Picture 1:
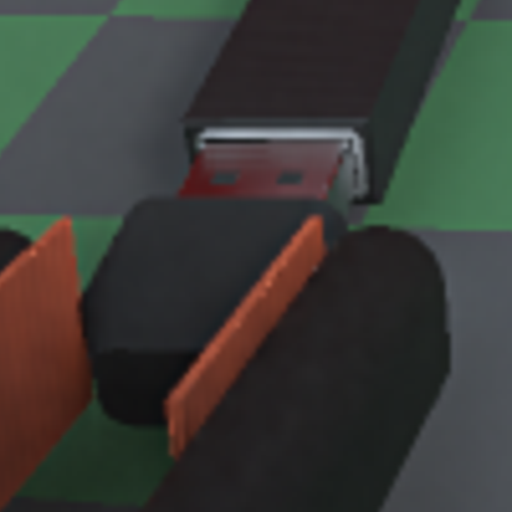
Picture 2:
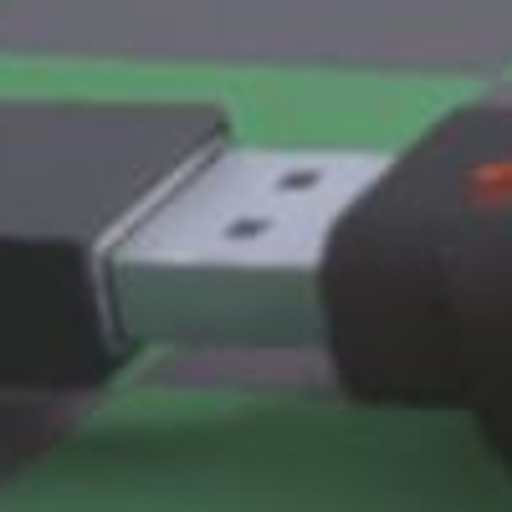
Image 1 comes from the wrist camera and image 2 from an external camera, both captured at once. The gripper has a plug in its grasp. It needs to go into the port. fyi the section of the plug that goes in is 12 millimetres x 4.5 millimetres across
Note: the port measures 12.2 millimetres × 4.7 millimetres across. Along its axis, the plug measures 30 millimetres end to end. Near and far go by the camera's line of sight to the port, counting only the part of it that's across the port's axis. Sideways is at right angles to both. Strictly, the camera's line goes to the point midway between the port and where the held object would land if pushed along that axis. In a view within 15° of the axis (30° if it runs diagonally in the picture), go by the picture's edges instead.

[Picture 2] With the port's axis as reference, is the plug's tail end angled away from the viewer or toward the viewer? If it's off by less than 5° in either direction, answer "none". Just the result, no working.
none

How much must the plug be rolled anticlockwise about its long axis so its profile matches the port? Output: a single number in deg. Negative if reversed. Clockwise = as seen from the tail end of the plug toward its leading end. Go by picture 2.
0

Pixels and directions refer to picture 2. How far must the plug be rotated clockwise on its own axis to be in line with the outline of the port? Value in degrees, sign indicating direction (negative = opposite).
0

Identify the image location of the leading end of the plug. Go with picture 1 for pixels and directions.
(280, 165)

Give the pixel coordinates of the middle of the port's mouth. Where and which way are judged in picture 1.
(280, 164)

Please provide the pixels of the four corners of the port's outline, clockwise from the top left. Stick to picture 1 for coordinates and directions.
(202, 138), (352, 136), (360, 190), (211, 191)

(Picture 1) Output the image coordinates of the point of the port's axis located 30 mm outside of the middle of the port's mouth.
(179, 388)

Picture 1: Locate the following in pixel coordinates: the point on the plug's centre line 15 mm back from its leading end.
(231, 269)

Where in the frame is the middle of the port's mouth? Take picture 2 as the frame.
(169, 245)

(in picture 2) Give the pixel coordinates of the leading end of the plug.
(173, 245)

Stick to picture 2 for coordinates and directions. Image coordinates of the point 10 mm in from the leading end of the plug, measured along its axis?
(364, 250)

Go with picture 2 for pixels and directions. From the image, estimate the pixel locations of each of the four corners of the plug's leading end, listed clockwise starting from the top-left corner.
(102, 255), (224, 148), (240, 234), (119, 344)

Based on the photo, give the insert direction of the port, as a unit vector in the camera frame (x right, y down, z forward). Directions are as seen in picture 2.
[-0.96, 0.01, 0.30]

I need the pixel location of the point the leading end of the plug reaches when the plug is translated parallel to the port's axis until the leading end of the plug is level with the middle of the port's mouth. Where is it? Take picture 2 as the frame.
(169, 245)

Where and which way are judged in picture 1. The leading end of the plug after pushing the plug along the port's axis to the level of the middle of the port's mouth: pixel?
(280, 164)
